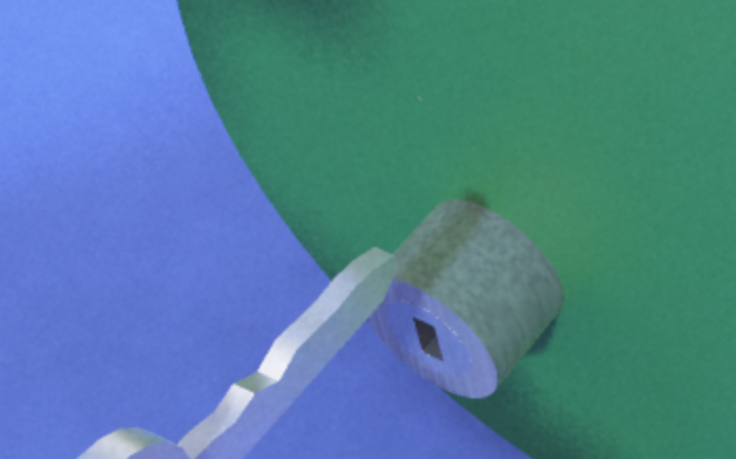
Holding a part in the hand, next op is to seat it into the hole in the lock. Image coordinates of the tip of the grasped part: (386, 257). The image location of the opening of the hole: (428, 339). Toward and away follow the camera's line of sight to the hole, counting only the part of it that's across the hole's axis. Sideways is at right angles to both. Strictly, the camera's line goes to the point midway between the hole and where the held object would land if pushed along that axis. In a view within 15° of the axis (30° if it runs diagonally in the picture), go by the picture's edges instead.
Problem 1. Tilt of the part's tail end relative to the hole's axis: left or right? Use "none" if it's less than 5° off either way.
none
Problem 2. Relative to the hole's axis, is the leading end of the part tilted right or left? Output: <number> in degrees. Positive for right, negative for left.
0
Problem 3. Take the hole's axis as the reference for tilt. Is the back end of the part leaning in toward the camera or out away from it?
toward
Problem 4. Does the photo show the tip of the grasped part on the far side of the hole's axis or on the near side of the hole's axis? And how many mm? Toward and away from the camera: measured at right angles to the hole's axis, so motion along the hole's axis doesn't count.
Near side, 22.4 mm
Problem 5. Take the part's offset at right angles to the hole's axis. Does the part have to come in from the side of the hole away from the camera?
No
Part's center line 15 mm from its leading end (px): (294, 358)
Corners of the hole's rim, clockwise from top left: (412, 315), (435, 326), (444, 362), (422, 351)
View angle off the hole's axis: 65°
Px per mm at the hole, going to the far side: 3.7
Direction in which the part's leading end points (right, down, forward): [0.48, -0.66, 0.57]
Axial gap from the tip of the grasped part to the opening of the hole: 6.4 mm
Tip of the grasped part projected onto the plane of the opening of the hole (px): (423, 215)
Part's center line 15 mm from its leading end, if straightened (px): (292, 359)
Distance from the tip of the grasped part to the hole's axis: 24.2 mm
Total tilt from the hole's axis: 2°
